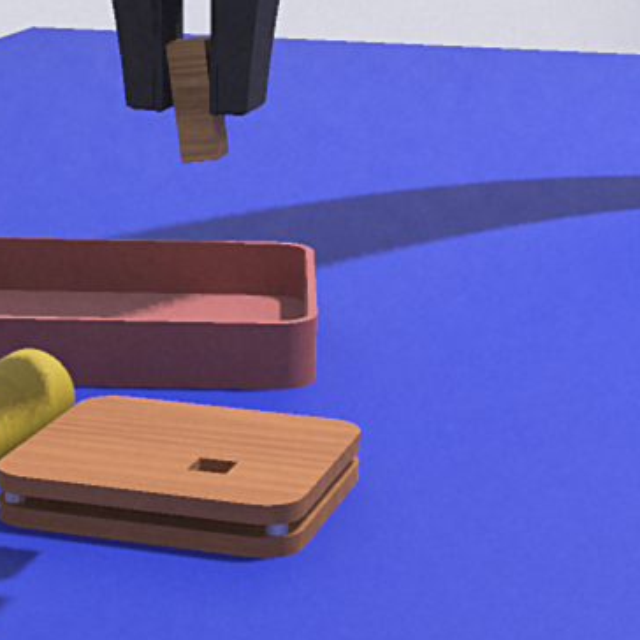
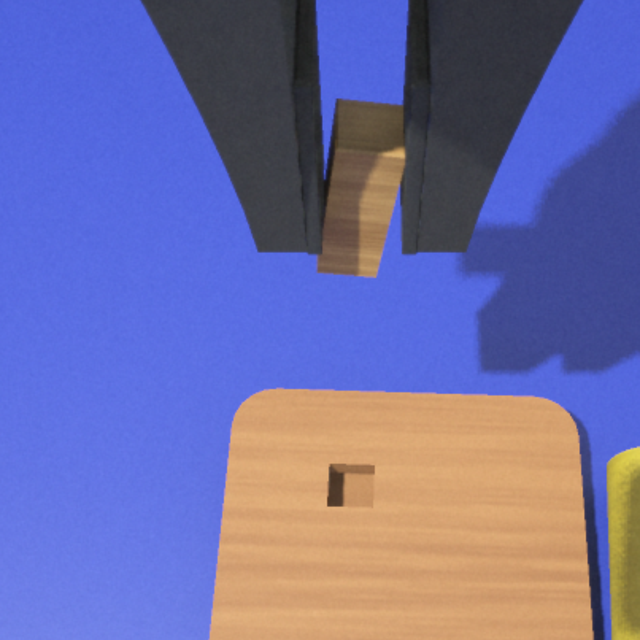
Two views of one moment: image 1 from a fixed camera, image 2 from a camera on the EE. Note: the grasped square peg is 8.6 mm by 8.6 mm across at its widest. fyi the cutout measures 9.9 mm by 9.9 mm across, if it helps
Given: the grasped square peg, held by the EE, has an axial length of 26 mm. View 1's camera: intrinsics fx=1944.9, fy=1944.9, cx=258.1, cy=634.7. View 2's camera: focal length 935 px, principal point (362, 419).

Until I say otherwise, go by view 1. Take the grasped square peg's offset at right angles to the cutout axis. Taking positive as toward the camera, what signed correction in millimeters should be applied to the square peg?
-7 mm

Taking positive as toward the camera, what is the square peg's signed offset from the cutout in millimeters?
+7 mm

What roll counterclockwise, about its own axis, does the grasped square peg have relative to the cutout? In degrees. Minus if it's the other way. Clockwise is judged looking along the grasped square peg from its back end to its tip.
2

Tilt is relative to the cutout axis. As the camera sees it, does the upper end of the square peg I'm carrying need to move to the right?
Yes

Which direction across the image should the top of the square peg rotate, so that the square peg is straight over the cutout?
Right

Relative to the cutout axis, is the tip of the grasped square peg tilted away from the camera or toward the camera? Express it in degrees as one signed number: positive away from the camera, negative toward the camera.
-1
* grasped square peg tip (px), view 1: (205, 158)
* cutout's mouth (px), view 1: (212, 465)
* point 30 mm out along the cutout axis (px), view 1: (213, 344)
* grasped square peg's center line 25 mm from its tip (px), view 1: (190, 41)
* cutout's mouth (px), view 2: (351, 485)
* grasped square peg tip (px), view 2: (346, 252)
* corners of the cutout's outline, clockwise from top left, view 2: (329, 463), (374, 465), (373, 507), (326, 506)
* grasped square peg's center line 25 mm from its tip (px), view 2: (370, 129)
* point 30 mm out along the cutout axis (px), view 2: (349, 425)
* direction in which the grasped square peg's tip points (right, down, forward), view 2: [-0.13, 0.45, 0.89]
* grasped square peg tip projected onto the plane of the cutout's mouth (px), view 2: (351, 454)
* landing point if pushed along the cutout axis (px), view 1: (203, 475)

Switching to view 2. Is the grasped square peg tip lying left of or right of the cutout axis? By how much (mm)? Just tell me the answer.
0 mm
